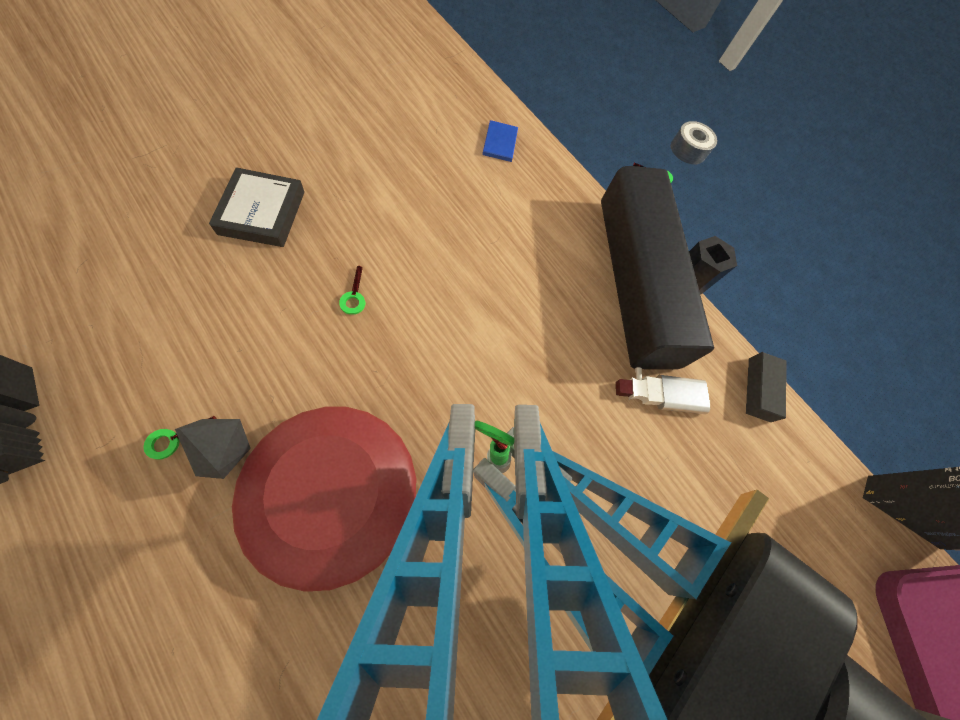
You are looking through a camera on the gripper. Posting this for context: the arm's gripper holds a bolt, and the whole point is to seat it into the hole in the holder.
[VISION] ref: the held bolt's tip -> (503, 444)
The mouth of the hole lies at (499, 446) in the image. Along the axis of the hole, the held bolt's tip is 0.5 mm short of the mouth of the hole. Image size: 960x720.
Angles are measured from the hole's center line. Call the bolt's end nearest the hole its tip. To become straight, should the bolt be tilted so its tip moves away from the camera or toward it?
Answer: It should be tilted so its tip moves toward the camera.
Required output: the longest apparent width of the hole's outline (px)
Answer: 12
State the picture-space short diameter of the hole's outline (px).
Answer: 12
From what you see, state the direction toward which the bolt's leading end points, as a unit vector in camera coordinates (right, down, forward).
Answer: [0.17, 0.34, 0.92]
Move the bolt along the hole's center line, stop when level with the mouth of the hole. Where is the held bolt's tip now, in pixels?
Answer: (503, 445)
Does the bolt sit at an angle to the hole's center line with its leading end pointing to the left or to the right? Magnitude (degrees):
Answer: 7.7° right
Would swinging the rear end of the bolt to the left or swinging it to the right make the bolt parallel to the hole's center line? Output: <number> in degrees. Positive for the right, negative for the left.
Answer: 7.7
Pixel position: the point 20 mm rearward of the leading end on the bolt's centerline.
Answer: (496, 436)
